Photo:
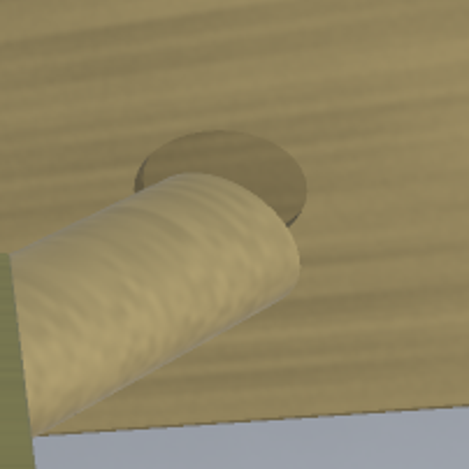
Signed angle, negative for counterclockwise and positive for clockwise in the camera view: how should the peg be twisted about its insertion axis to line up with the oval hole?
-17°
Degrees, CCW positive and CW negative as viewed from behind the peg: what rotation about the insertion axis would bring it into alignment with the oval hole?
17°
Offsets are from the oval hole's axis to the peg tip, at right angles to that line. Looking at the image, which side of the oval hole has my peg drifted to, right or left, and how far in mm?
Right, 3.7 mm
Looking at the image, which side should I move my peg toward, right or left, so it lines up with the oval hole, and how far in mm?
Left, 3.7 mm
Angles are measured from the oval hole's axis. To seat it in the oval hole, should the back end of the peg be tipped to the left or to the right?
right
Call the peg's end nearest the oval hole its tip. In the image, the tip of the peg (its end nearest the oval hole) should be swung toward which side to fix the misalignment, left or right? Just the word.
left
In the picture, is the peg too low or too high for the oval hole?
It's too high in the picture.
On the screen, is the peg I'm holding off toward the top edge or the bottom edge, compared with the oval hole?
top
